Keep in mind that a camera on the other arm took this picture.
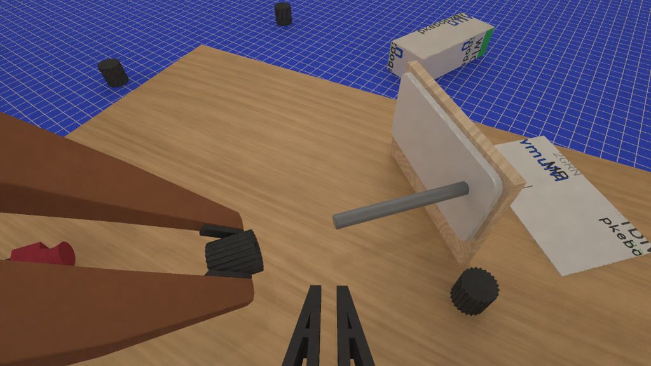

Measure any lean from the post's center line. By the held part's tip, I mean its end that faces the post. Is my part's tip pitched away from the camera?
No.
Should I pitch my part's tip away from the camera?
Yes.
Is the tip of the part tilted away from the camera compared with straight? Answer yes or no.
no
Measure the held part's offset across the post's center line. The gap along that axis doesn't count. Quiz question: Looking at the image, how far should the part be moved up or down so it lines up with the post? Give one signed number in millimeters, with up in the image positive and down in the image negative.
+2.5 mm
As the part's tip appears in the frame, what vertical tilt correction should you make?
Tip tilted down
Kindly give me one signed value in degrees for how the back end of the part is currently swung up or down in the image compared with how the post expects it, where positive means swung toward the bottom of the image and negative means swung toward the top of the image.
+3°
